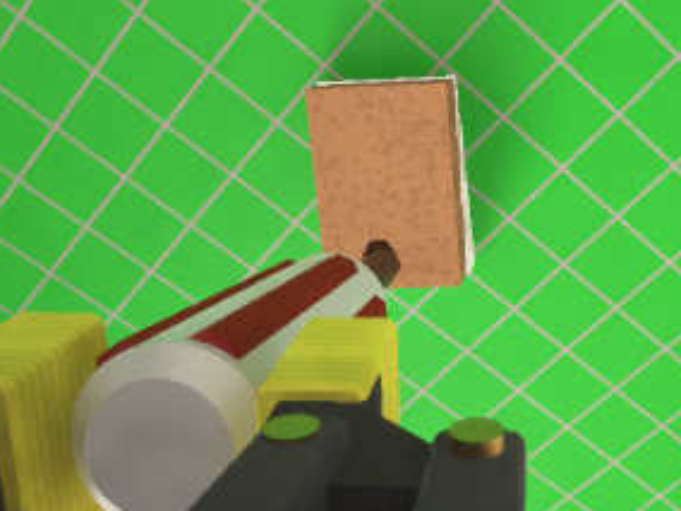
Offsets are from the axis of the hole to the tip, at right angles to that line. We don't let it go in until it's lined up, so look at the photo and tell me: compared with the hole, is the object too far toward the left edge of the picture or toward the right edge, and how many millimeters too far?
Toward the right edge, 3.8 mm
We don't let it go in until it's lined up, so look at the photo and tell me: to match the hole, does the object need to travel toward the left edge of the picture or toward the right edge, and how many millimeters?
Toward the left edge, 3.8 mm
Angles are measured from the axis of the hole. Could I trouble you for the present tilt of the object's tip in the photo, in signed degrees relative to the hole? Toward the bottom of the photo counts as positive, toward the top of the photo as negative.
+8°
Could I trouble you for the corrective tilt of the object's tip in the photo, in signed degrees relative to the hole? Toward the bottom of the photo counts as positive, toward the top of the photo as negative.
-8°
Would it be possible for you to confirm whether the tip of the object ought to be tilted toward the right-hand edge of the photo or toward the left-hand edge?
It ought to be tilted toward the right-hand edge.
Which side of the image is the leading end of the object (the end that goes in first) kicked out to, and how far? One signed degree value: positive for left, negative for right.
2°
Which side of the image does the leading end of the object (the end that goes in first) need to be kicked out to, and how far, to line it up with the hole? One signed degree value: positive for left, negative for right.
-2°
